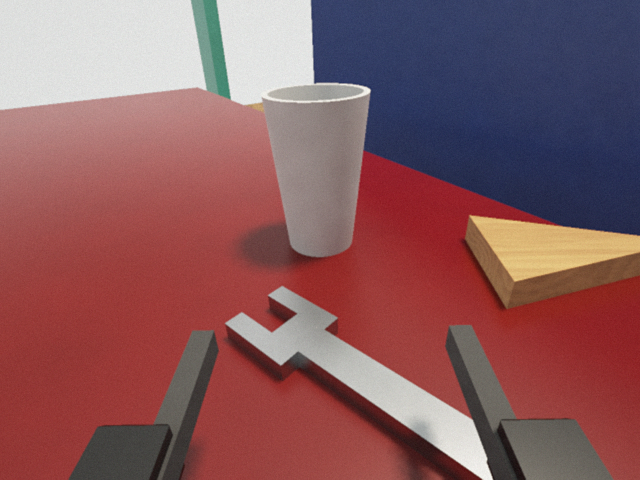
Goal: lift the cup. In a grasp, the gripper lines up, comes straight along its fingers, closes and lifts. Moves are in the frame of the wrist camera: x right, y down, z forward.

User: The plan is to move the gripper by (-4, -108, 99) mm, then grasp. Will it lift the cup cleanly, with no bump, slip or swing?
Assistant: Yes

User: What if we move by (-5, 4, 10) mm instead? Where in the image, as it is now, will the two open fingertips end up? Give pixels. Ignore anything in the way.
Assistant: (212, 341) and (422, 336)

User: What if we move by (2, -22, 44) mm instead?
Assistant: (248, 262) and (416, 257)

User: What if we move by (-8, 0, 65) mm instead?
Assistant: (237, 303) and (385, 300)
